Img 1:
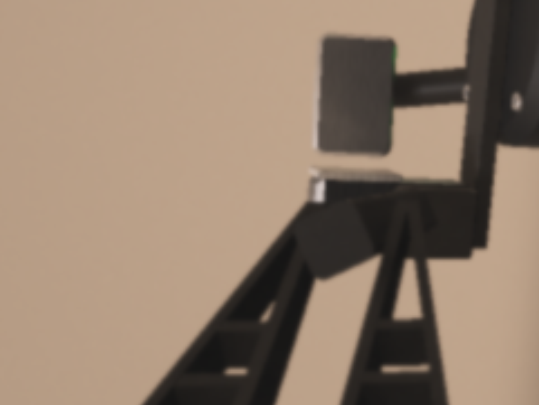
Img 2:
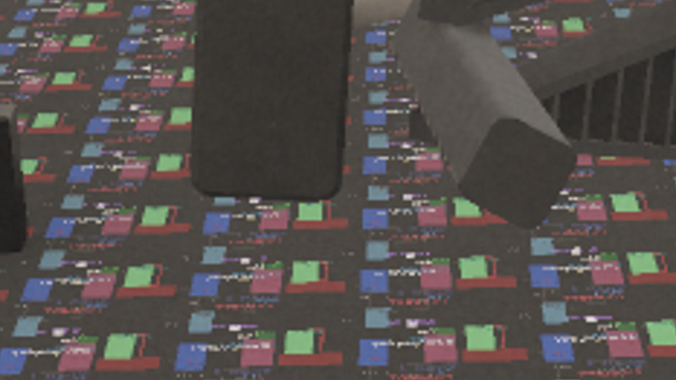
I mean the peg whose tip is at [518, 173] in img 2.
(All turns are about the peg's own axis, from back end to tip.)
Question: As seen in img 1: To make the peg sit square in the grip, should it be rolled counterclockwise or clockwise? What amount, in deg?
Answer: Clockwise, 24 degrees

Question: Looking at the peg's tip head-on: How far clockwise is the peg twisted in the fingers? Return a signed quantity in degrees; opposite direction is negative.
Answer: 24

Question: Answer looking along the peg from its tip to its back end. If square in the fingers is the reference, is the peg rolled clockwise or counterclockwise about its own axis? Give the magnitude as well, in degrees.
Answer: Clockwise, 24 degrees
